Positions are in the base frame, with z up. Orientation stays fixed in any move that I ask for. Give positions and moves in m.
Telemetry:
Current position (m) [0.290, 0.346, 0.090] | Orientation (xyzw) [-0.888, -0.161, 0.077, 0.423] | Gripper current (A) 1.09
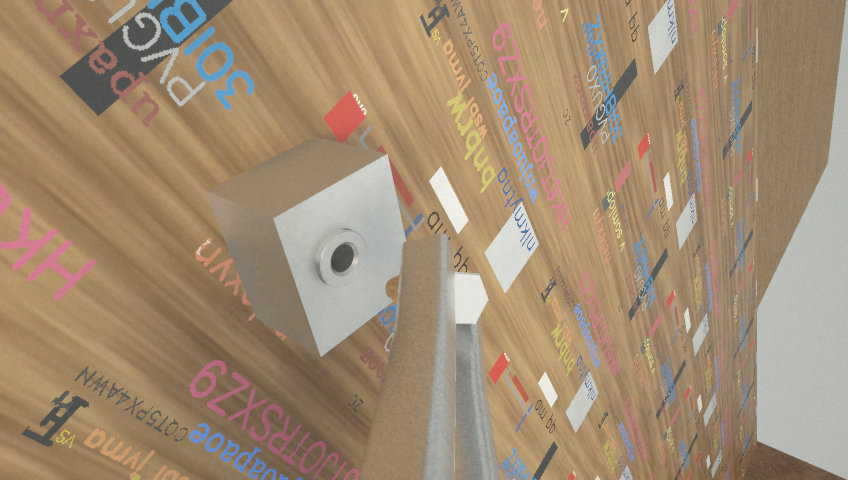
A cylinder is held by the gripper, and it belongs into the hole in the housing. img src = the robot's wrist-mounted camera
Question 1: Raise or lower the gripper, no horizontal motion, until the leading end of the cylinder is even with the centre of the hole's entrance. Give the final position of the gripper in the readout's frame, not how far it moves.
[0.290, 0.346, 0.064]
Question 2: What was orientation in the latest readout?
[-0.888, -0.161, 0.077, 0.423]
